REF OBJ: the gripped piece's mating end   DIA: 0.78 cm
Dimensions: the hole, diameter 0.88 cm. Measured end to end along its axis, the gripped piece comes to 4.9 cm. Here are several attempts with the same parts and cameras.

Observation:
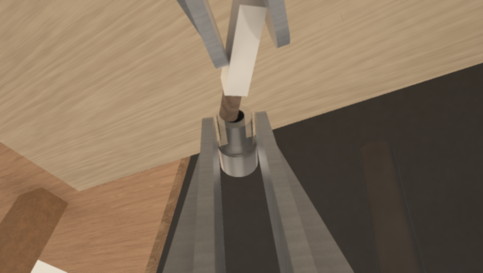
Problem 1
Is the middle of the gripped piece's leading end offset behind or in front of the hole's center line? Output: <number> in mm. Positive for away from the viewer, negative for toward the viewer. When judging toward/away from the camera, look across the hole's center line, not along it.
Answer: -1

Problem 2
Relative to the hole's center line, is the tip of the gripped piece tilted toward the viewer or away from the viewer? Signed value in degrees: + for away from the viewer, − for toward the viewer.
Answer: -2

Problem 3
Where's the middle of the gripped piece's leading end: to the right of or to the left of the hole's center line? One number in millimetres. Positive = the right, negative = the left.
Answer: -3

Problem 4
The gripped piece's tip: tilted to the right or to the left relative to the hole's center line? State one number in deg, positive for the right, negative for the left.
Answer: -14
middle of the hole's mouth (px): (234, 115)

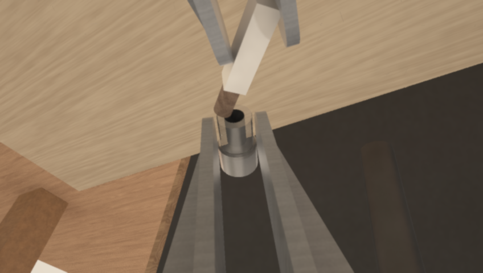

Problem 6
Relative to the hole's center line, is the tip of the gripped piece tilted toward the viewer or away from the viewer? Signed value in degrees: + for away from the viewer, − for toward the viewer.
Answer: 0

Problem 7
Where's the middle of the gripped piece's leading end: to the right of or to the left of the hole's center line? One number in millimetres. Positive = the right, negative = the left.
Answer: -5

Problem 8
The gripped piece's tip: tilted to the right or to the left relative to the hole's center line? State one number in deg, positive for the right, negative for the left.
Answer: -23
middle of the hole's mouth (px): (234, 115)

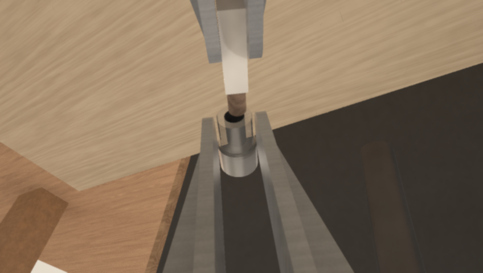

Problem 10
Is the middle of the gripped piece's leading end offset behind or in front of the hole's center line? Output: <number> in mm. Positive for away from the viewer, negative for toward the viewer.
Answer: 3

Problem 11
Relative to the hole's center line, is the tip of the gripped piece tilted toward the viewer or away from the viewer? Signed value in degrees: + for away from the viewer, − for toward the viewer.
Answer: 4

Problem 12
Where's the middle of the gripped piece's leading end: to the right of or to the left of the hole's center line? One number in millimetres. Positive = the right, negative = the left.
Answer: 2

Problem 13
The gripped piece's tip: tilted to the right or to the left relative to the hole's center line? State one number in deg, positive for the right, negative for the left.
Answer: -1
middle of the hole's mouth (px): (234, 115)
